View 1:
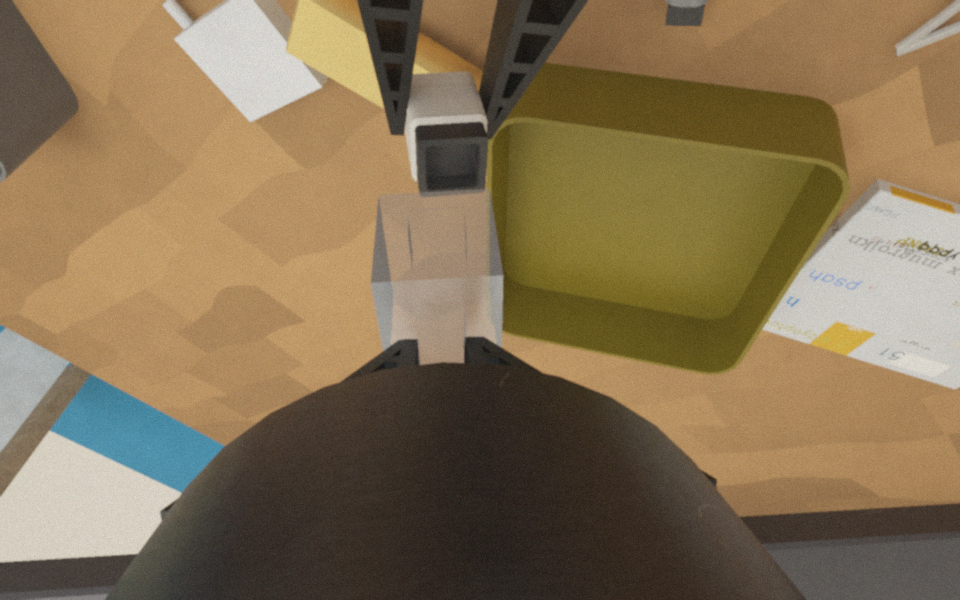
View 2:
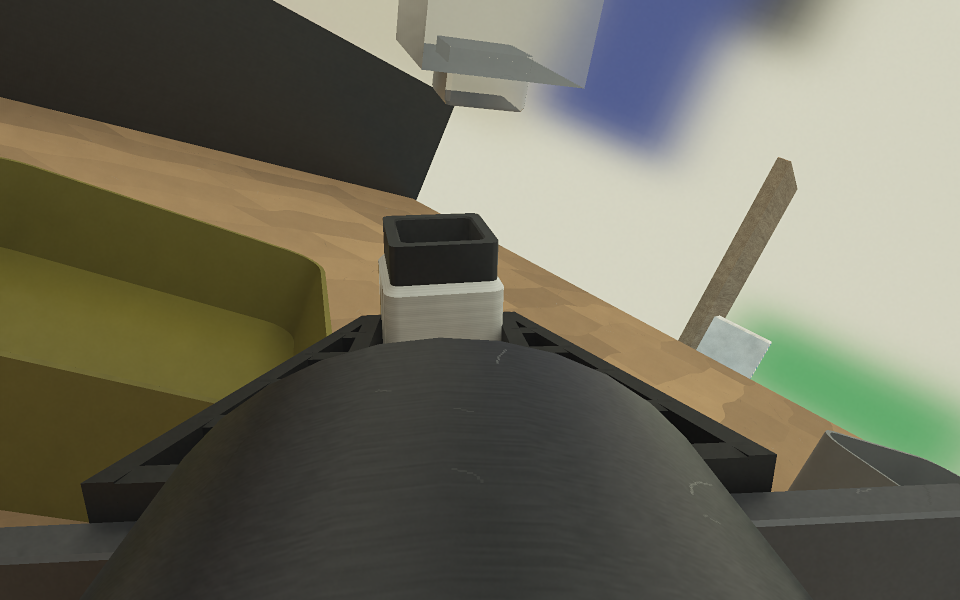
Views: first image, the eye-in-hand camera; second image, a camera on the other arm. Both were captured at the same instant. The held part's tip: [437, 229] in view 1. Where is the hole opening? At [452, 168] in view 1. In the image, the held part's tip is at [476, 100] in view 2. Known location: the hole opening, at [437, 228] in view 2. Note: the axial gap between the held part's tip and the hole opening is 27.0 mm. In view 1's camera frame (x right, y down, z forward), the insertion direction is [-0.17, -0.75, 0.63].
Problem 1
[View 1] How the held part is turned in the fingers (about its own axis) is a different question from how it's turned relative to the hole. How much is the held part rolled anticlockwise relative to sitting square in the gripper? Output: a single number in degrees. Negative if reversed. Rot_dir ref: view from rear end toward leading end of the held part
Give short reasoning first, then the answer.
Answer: Across its leading end, its midline runs from [411, 231] to [463, 228]
Square in the fingers, that would run from [411, 230] to [463, 229]
So it's rolled about 2° anticlockwise
Final answer: 2

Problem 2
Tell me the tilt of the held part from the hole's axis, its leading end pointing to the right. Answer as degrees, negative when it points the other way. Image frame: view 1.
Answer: 5

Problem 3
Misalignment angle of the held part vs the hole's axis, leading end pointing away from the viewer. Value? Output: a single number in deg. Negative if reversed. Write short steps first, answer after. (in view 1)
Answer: Leading end at [437, 229]
50 mm back along its center line: [442, 351]
If it were straight, that would be at [462, 364]
The difference has a component of 14.9 px toward the viewer
At about 2.29 px/mm, that's 14.9 / 2.29 = 6.5 mm
Its rear end leans asin(6.5 / 50) = 7° that way, so its leading end points away from the viewer
Final answer: 7

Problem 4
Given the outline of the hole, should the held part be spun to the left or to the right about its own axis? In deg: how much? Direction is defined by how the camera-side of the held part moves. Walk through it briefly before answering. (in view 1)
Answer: Across its leading end, its midline runs from [411, 231] to [463, 228]
Matched to the hole, that would run from [411, 230] to [463, 229]
So it's rolled about 2° to the left
Final answer: right, 2°

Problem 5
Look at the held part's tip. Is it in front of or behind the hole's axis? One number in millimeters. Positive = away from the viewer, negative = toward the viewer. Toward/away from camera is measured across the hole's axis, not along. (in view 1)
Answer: 0.6

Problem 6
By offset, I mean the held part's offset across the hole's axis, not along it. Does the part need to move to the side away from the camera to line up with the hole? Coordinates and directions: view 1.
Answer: No
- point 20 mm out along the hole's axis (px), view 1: [462, 207]
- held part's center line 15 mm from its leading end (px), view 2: [486, 22]
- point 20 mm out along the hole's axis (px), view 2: [437, 136]
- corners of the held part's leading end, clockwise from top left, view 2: [432, 88], [501, 95], [522, 112], [446, 105]
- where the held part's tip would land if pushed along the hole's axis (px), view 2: [473, 224]
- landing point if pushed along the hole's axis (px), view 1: [427, 174]

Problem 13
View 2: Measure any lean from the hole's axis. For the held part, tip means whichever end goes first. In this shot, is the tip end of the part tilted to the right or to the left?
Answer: It's tilted to the left.

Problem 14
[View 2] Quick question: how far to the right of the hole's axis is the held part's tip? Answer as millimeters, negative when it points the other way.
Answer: 8.1

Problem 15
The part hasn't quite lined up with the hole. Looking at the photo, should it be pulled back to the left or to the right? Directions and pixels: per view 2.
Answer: It should be pulled back to the left.
